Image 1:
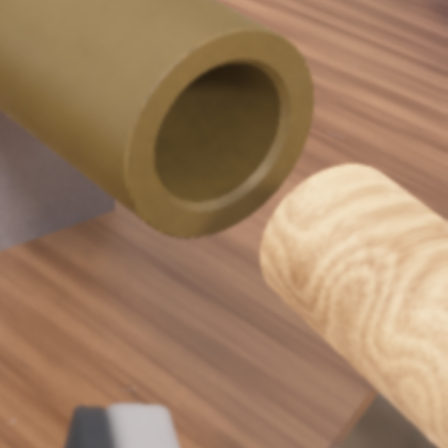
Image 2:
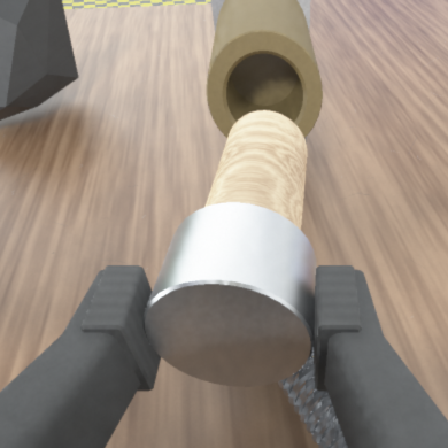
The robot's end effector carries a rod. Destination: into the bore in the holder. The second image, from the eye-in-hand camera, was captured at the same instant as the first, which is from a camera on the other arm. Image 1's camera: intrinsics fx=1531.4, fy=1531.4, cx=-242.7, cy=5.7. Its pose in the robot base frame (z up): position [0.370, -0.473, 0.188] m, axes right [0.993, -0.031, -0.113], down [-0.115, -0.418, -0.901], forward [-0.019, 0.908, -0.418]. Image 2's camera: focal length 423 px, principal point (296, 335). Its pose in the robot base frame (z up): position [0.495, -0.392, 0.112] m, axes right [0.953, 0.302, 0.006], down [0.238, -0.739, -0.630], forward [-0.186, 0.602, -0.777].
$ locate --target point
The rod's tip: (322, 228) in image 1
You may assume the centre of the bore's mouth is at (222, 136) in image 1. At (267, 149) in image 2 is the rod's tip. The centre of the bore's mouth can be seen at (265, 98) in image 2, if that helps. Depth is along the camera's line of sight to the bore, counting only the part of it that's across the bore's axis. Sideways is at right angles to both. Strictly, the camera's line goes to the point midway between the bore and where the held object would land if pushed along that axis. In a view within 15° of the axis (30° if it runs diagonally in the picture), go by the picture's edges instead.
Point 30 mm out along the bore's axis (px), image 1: (351, 220)
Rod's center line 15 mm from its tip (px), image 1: (384, 280)
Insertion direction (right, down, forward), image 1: [-0.39, -0.35, 0.85]
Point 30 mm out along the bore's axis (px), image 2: (266, 142)
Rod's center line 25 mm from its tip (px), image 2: (258, 195)
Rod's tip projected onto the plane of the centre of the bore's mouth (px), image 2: (266, 114)
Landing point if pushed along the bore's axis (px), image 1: (223, 161)

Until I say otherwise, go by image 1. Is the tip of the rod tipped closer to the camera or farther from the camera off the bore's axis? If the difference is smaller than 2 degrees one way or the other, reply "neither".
Farther

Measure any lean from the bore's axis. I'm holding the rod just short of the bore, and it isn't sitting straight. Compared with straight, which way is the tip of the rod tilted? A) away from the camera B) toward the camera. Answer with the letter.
A

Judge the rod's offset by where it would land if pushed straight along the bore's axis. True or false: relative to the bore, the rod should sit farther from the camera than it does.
False

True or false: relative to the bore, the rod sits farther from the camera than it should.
True

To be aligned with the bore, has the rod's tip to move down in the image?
No

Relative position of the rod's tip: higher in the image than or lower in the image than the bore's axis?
Lower

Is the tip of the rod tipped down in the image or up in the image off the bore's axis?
Up
